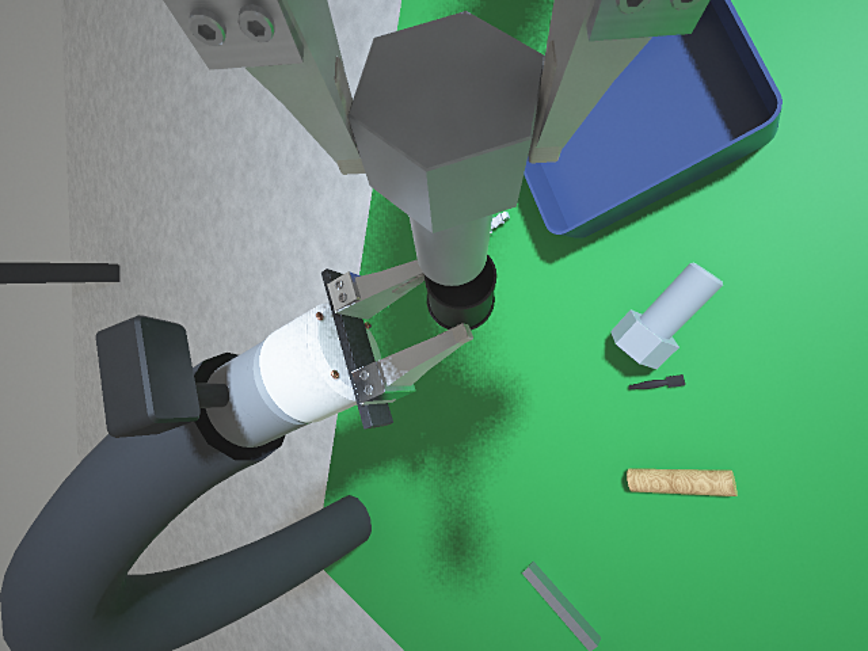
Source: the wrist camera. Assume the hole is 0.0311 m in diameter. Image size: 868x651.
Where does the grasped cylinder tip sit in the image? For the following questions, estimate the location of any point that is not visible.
(452, 255)
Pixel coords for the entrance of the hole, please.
(460, 275)
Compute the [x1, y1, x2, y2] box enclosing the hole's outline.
[427, 245, 494, 306]
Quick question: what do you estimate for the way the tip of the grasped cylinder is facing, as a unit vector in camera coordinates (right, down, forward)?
[0.05, 0.31, 0.95]
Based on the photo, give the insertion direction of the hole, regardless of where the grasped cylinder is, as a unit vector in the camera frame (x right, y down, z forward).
[0.06, 0.29, 0.96]
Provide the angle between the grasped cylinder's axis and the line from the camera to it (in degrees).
28°
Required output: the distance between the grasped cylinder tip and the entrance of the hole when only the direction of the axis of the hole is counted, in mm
12 mm
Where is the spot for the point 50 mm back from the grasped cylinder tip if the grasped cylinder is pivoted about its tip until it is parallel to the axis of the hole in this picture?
(449, 188)
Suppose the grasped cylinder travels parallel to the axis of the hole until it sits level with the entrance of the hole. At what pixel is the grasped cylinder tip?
(452, 267)
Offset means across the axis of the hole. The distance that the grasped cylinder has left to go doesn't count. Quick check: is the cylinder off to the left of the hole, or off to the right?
It's off to the left.
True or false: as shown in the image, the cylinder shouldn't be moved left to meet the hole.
True
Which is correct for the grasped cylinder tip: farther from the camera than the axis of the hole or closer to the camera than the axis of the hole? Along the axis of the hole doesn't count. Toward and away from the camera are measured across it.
farther
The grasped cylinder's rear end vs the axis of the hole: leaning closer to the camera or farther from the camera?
farther
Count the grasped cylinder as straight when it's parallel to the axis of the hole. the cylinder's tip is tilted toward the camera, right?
yes
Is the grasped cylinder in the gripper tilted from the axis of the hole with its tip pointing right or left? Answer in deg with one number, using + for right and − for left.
0
